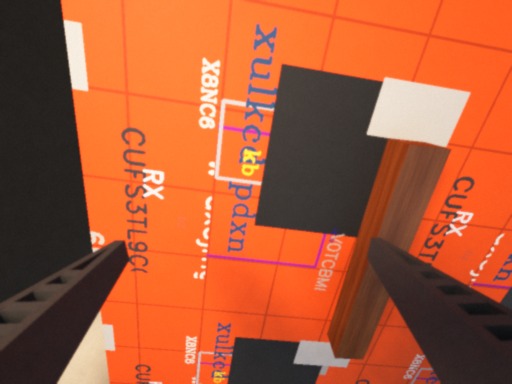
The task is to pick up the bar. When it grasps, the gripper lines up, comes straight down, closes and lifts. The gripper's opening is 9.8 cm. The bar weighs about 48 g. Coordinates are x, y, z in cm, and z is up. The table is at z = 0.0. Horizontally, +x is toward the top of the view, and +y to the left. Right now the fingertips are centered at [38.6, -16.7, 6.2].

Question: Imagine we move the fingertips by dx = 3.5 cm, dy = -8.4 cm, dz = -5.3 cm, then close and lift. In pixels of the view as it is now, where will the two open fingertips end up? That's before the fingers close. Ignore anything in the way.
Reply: [311, 138] and [482, 139]

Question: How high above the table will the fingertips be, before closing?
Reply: 0.8 cm

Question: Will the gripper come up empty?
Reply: No
